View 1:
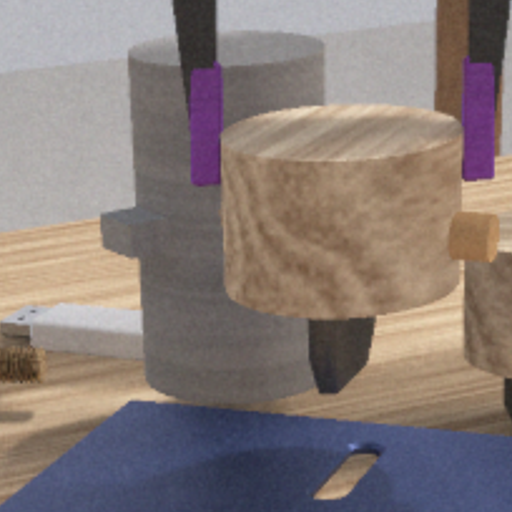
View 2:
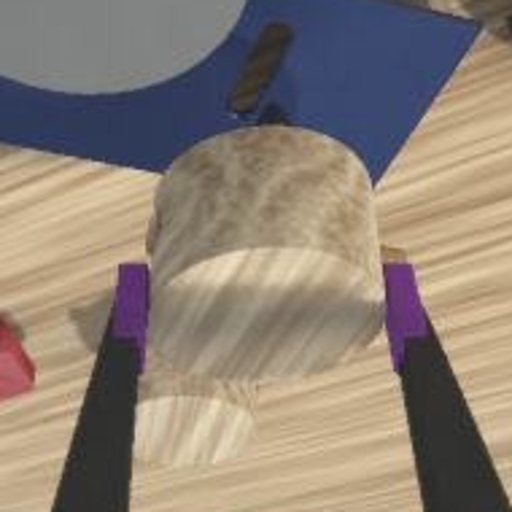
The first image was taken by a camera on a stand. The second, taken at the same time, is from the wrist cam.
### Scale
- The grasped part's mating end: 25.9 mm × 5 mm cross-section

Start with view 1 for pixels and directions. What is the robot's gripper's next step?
It's lined up and straight, so guide it straight in.

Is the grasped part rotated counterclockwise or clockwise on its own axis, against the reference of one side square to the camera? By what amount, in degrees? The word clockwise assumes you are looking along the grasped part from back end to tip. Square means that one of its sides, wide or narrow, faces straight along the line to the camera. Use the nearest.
Clockwise, 18 degrees

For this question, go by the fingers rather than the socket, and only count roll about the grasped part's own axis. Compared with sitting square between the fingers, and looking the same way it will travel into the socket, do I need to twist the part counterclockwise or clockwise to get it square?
counterclockwise

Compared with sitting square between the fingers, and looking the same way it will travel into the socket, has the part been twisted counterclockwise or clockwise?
clockwise
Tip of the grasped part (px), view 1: (343, 377)
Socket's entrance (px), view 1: (346, 469)
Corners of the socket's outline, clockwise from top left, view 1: (353, 442), (385, 445), (339, 498), (306, 494)
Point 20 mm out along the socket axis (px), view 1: (346, 359)
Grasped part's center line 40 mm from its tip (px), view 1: (341, 140)
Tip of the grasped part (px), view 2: (259, 136)
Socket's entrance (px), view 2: (259, 73)
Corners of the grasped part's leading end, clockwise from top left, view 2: (266, 101), (285, 105), (252, 168), (234, 165)
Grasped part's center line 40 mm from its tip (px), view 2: (265, 314)
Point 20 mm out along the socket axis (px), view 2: (262, 147)
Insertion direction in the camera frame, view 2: [0.00, -0.78, 0.63]
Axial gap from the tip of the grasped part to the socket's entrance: 17.0 mm
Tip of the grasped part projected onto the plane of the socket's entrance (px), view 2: (256, 74)
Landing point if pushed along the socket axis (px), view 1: (343, 470)
